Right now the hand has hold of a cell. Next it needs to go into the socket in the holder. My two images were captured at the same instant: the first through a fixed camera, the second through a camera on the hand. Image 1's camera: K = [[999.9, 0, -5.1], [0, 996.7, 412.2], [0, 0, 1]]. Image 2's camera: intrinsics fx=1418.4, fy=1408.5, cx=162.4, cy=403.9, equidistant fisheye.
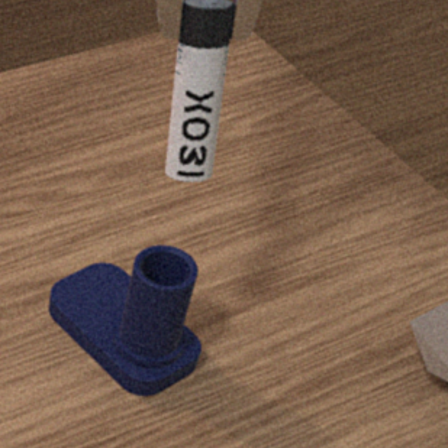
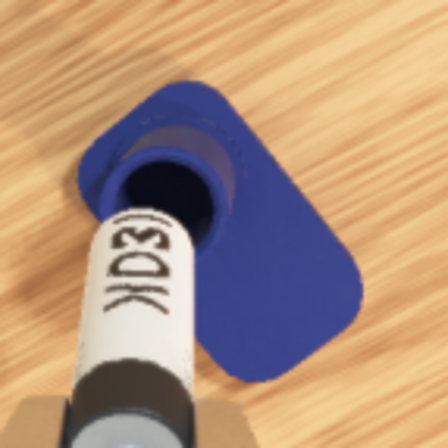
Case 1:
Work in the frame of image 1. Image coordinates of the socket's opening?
(166, 266)
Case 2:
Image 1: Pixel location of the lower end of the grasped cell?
(188, 173)
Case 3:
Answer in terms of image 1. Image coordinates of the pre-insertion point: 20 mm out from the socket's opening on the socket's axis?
(177, 221)
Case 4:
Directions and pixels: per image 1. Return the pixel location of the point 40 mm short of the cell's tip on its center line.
(204, 39)
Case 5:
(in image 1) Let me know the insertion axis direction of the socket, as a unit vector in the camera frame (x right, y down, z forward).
[-0.04, 0.61, 0.79]
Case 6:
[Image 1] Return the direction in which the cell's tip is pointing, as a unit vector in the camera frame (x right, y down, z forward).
[0.00, 0.81, 0.58]
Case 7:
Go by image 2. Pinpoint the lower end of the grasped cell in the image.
(141, 253)
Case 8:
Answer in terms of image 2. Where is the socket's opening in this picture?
(163, 210)
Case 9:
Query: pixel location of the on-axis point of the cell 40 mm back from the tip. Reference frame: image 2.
(130, 412)
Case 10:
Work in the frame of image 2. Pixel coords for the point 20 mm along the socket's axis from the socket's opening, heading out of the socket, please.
(152, 231)
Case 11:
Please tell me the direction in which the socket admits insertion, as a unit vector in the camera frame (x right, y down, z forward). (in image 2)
[0.08, -0.29, 0.95]
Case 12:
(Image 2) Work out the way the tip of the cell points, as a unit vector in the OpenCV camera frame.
[0.02, -0.55, 0.83]
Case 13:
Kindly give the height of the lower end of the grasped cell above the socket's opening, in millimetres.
39.2 mm
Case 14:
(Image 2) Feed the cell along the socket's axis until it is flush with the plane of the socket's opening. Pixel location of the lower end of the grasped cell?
(163, 209)
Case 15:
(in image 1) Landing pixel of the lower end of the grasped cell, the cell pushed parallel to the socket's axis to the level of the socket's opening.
(166, 266)
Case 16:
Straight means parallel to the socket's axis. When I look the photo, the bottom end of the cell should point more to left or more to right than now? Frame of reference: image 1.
left
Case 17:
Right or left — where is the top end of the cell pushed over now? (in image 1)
It is pushed over to the left.
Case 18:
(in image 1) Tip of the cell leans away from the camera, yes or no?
No
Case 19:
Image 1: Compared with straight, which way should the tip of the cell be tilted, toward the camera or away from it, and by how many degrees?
Away from the camera, 15°
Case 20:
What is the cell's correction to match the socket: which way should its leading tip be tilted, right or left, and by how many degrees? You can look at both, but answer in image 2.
Right, 3 degrees
